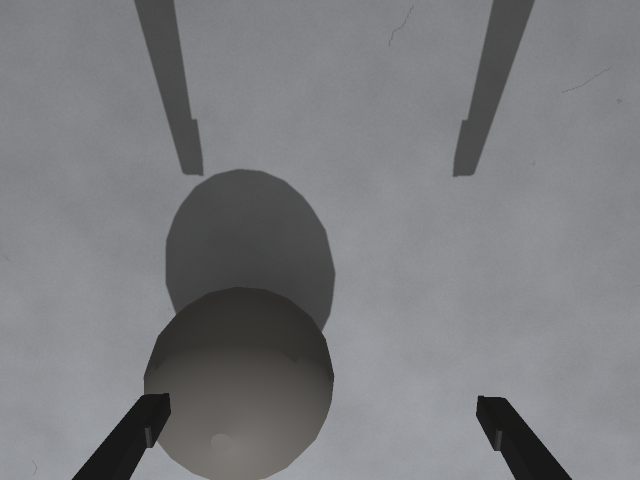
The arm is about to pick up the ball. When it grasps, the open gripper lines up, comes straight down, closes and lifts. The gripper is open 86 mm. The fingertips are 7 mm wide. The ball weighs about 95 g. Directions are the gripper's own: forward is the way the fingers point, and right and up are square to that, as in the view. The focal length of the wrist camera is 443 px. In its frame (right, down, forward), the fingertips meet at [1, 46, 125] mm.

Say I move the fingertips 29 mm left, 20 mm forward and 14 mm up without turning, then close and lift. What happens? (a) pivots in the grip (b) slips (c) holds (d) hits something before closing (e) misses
b

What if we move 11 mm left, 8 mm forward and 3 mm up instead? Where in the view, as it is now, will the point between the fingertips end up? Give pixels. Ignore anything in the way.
[287, 378]

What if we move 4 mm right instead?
[336, 403]
